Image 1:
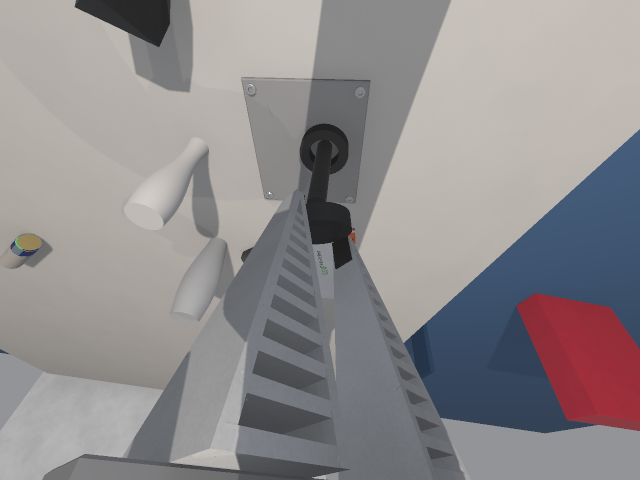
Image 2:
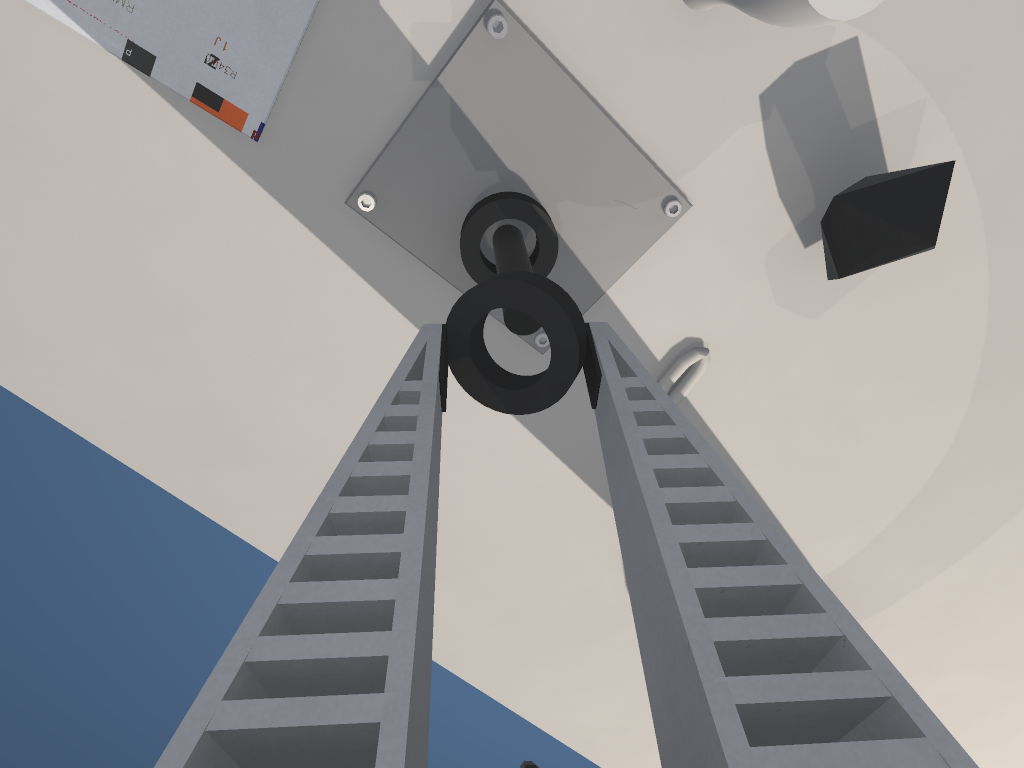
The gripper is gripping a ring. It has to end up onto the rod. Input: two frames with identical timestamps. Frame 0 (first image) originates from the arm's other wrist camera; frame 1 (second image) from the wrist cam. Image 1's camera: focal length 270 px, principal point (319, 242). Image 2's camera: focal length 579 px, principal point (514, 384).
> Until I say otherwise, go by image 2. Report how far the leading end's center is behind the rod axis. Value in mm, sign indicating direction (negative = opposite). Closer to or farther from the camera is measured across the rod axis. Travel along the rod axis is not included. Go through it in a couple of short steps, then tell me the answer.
Image 2: leading end at (521, 337), rod at (524, 317)
Image 1: leading end at (318, 216), rod at (316, 205)
Let g be the gap along the axis, d the offset away from image 2's camera, and s the offset to the right in image 2
s ≈ -1.8 mm
In image 2 it looks 4.8 mm out along the axis: 0.44 g + 0.9 d + 0.01 s = 4.8
In image 1 it looks 5.8 mm out along the axis: 0.65 g - 0.66 d - 0.38 s = 5.8
Solving: g = 8.9 mm, d = 1.0 mm
Answer: 1.0

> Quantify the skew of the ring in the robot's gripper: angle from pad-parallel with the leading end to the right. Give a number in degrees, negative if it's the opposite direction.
22

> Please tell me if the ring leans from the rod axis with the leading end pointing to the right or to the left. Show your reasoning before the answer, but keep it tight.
Leading end at (521, 337)
10 mm back along its center line: (508, 350)
If it were straight, that would be at (525, 357)
The difference has a component of 15.1 px to the left
At about 4.27 px/mm, that's 15.1 / 4.27 = 3.5 mm
Its back end leans asin(3.5 / 10) = 20° that way, so its leading end points to the right
Answer: right

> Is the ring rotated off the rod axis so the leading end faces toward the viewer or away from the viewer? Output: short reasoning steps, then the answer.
Leading end at (521, 337)
10 mm back along its center line: (508, 350)
If it were straight, that would be at (525, 357)
The difference has a component of 8.1 px toward the viewer
At about 3.73 px/mm, that's 8.1 / 3.73 = 2.2 mm
Its back end leans asin(2.2 / 10) = 13° that way, so its leading end points away from the viewer
Answer: away

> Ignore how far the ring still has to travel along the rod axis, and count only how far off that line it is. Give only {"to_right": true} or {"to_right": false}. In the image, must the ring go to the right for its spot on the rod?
{"to_right": true}

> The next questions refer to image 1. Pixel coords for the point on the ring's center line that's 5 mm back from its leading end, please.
(318, 225)

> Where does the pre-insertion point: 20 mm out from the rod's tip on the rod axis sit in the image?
(312, 230)

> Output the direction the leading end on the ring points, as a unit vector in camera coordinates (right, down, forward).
[-0.07, -0.94, 0.33]

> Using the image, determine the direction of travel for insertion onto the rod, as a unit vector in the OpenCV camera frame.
[0.09, -0.74, 0.67]

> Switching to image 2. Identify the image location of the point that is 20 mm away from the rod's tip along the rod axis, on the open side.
(532, 354)

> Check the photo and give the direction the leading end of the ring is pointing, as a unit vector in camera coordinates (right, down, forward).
[0.31, -0.37, 0.87]

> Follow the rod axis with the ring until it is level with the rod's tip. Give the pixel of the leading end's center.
(518, 321)

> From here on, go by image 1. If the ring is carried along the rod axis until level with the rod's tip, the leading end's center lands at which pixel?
(319, 205)
